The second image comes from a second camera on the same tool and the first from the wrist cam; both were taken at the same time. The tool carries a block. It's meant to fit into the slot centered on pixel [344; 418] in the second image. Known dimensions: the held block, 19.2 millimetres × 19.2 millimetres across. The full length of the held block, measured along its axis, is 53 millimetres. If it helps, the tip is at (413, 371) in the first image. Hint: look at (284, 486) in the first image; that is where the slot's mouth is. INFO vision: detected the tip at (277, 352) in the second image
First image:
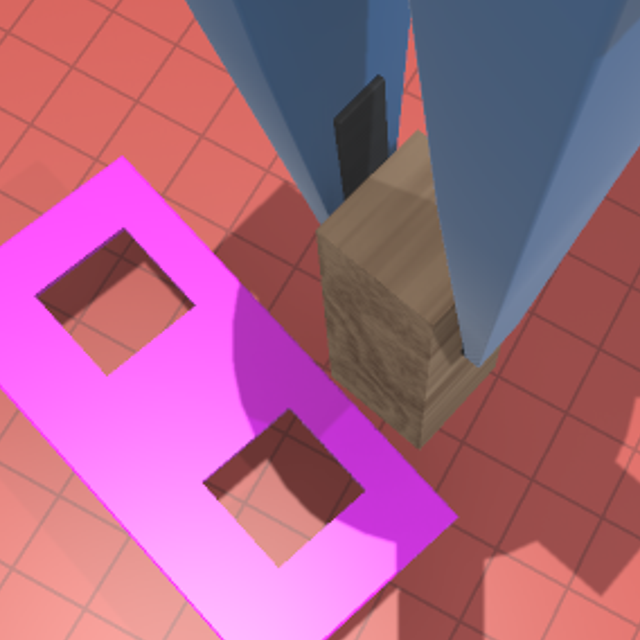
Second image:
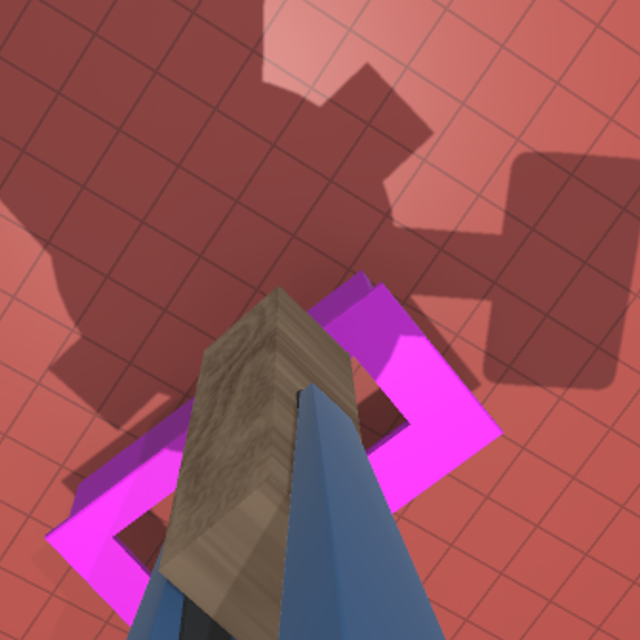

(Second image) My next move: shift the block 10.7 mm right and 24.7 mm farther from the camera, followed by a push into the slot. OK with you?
Not yet. Swing the block's tail end 5 deg right and 2 deg closer to the camera, pivoting on its tip. Twist it 6 deg clockwise, as seen from its tail end. Then make that move, and push it straight in.
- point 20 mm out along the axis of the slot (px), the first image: (281, 462)
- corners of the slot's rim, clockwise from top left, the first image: (201, 482), (289, 406), (366, 490), (278, 568)
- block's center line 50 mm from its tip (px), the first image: (424, 236)
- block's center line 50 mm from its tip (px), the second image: (269, 555)
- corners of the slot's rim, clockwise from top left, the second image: (278, 412), (354, 356), (410, 424), (336, 479)
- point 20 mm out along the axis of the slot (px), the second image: (359, 477)
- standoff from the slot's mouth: 14.4 mm
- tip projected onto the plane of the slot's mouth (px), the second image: (273, 319)
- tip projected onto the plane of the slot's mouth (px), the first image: (406, 394)
